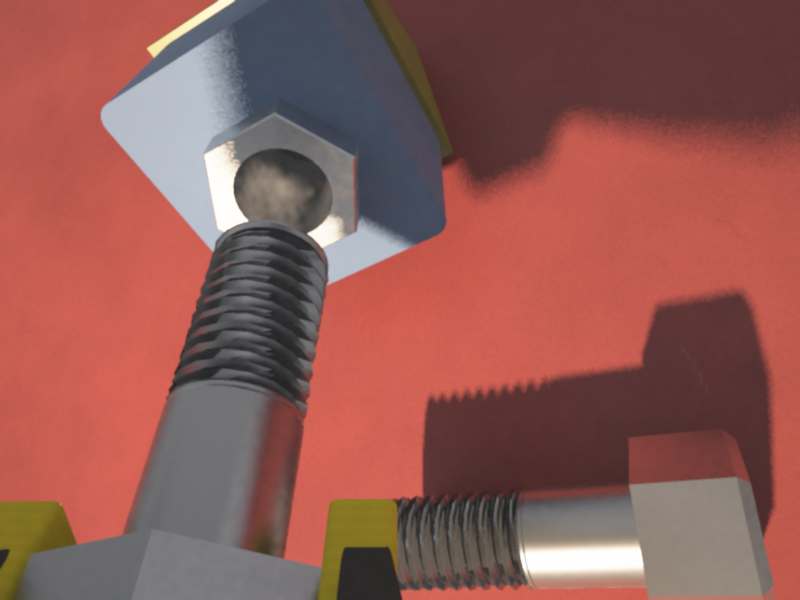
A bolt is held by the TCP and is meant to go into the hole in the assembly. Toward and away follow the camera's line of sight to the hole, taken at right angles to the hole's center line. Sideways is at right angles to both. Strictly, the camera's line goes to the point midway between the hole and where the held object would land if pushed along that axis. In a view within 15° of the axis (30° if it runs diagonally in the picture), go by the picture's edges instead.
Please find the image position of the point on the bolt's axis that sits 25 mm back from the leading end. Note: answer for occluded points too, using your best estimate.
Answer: (244, 381)

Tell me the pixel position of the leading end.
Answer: (273, 259)

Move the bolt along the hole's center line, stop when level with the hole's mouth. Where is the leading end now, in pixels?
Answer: (296, 184)

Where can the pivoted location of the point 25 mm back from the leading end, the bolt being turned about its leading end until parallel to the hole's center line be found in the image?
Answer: (242, 359)

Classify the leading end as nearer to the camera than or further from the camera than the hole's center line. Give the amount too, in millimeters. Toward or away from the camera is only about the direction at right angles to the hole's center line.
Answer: 3.5 mm nearer

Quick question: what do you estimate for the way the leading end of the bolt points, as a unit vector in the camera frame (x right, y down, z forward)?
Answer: [0.04, -0.76, 0.65]

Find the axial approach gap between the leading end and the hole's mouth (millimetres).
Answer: 27.6

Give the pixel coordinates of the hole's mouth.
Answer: (282, 194)

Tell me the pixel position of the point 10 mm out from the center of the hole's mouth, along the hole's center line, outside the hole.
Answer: (274, 219)

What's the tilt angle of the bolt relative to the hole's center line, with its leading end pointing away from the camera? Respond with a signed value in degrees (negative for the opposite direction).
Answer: -11

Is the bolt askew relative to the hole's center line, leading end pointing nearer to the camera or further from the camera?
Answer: nearer
